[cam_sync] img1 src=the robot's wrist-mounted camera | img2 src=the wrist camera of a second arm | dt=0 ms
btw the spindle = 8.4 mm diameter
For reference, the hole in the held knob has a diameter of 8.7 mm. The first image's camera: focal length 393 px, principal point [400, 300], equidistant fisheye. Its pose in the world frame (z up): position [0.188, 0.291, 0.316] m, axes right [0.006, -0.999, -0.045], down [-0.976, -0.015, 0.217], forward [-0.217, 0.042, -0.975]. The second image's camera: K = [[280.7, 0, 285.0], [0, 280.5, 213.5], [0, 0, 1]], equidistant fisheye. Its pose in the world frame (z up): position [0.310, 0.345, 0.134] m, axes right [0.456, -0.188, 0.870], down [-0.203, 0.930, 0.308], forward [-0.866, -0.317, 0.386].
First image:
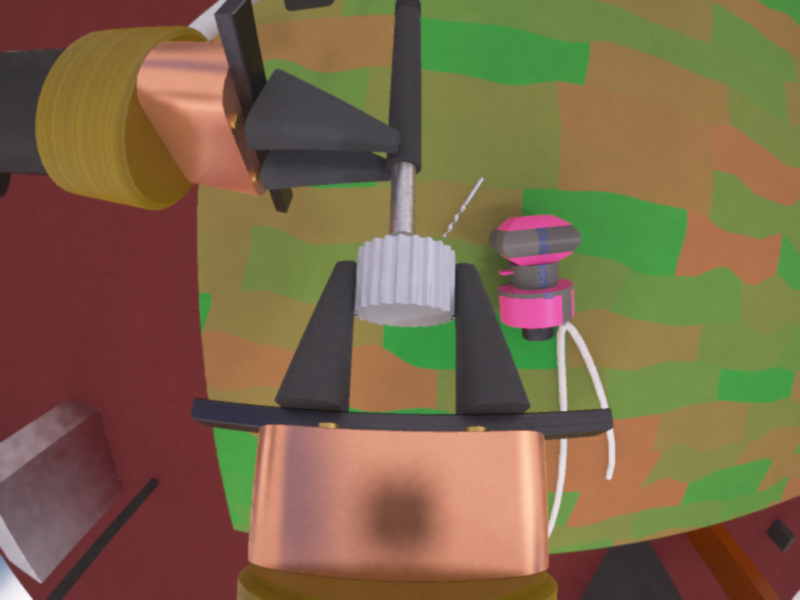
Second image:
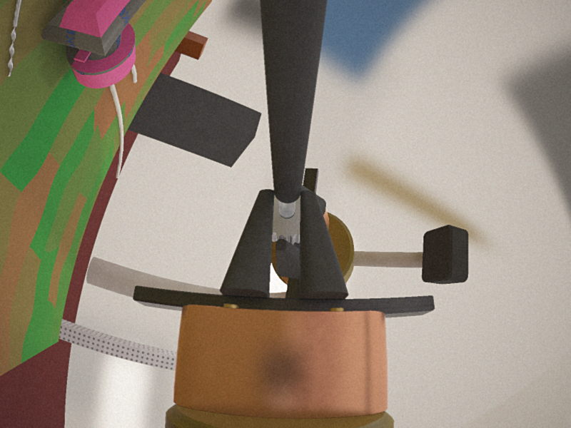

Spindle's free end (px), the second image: [286, 210]

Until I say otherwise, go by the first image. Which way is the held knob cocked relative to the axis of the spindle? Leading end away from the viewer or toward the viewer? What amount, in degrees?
Away, 1 degree
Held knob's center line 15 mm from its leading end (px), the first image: [404, 301]
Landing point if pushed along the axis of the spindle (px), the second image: [287, 207]
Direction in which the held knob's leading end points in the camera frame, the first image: [0.04, -0.96, 0.27]
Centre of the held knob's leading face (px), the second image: [287, 211]
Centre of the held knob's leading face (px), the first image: [406, 255]
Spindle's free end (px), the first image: [402, 236]
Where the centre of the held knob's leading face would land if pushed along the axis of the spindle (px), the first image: [407, 236]
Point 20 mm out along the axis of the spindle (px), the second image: [286, 221]
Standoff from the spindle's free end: 6 mm

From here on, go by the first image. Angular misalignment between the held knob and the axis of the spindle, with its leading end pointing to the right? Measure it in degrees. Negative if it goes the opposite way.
1

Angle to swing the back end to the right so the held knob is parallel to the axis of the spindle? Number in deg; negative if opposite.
1
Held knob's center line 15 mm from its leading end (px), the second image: [287, 220]
